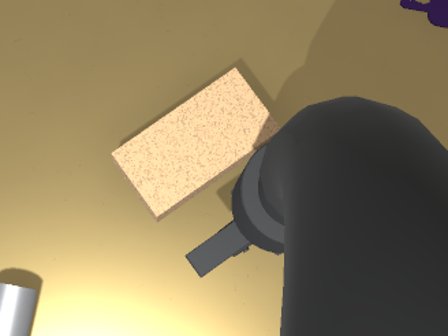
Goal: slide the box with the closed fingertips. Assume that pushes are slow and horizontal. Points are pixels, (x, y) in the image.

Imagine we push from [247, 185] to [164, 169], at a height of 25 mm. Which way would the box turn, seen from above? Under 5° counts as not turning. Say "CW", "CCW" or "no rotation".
CW
